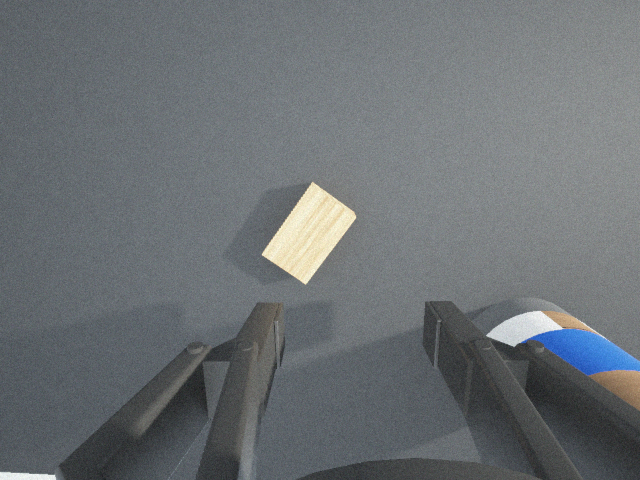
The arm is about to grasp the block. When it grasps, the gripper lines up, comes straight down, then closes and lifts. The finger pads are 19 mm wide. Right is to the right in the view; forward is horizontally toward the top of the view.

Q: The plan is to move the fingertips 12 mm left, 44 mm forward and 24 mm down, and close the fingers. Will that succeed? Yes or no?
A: Yes

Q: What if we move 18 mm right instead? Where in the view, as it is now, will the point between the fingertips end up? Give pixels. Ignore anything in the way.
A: (397, 324)

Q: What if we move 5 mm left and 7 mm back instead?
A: (341, 339)

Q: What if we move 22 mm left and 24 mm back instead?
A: (298, 375)
